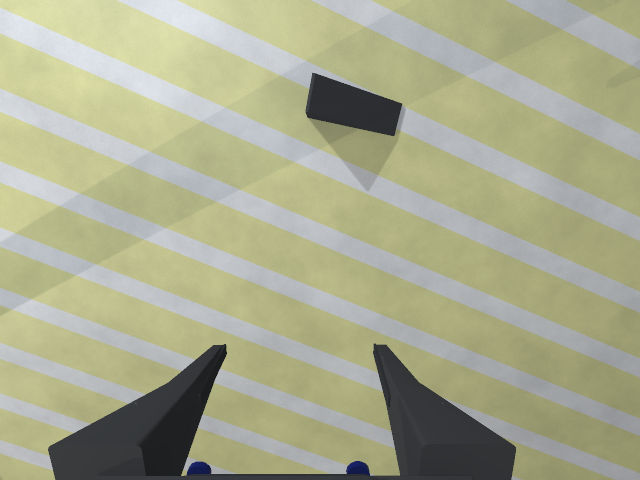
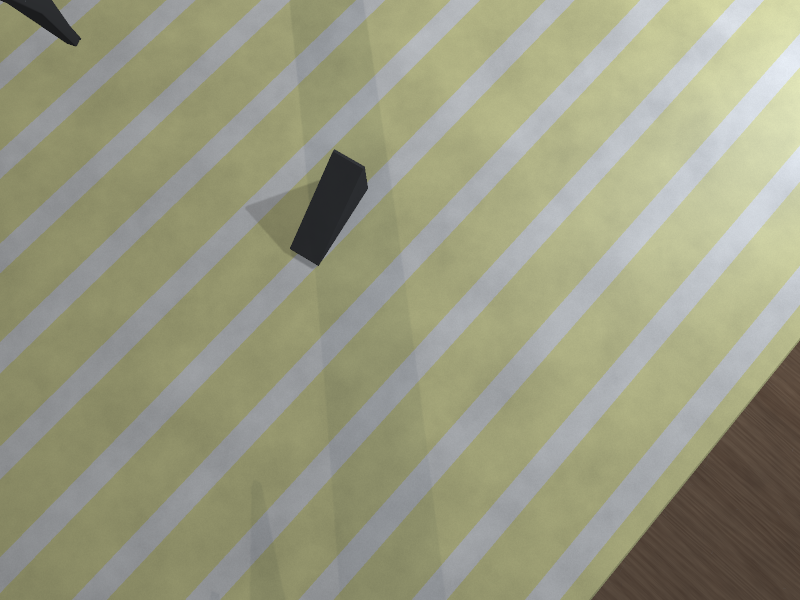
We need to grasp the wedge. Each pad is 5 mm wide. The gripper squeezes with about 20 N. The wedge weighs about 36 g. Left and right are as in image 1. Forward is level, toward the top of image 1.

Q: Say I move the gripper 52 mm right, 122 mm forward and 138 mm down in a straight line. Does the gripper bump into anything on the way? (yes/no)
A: yes
